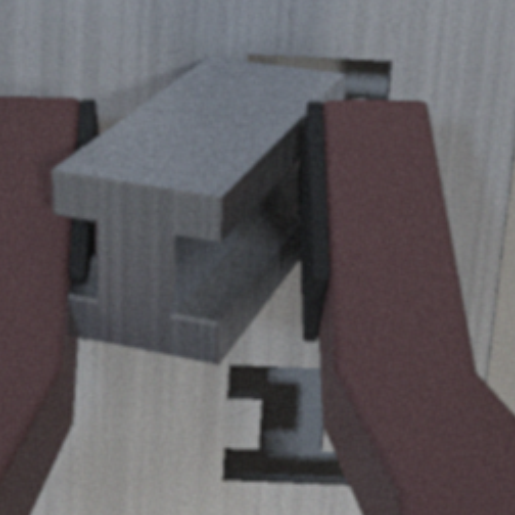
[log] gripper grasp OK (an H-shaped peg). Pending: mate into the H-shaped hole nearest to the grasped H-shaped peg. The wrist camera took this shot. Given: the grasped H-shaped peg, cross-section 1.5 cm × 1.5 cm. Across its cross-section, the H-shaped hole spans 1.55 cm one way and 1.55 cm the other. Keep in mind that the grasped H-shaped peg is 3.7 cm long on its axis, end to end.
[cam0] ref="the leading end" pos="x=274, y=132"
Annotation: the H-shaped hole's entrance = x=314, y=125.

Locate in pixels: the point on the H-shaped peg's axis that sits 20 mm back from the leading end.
x=206, y=197

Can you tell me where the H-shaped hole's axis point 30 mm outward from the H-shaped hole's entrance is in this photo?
x=340, y=242

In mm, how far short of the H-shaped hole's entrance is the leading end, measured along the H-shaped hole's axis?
2.8 mm

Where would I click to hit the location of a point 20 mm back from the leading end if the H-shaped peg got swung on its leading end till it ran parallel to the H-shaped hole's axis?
x=284, y=207

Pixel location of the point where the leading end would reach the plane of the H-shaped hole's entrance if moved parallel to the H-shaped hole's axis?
x=273, y=123

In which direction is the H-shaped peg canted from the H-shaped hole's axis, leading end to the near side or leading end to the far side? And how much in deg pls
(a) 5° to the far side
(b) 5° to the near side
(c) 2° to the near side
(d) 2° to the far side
a

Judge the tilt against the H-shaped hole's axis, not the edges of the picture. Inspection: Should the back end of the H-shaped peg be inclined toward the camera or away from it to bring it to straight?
The back end should be inclined 5° away from the camera.

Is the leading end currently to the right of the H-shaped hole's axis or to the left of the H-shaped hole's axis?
Left

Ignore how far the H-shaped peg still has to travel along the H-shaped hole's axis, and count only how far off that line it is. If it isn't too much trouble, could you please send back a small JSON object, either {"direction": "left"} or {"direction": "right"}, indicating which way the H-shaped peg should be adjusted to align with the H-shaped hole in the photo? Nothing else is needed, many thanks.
{"direction": "right"}

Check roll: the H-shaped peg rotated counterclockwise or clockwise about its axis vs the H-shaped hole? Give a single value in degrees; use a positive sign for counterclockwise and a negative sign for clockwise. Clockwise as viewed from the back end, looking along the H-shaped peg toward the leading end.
2

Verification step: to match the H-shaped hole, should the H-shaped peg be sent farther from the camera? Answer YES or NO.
YES

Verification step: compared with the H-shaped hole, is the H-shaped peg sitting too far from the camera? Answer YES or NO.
NO

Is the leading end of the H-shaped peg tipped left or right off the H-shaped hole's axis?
Right
